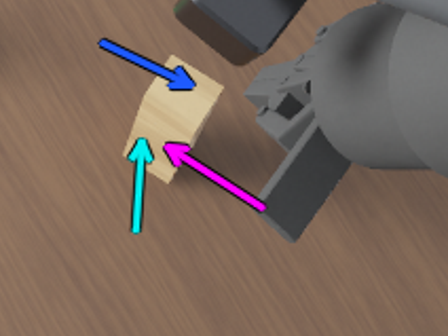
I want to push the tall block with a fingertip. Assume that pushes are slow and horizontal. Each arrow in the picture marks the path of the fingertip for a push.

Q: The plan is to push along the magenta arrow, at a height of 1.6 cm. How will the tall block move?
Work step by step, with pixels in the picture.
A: The push goes from (262, 207) to (168, 146).
In the picture, it goes mostly left.
The center of mass is at (170, 123). Projected to the push's height, it's at (161, 142).
The push's line passes through the center of mass.
Pushing left, through the center of mass, slides it with almost no turn.
Answer: It slides along with almost no turn.
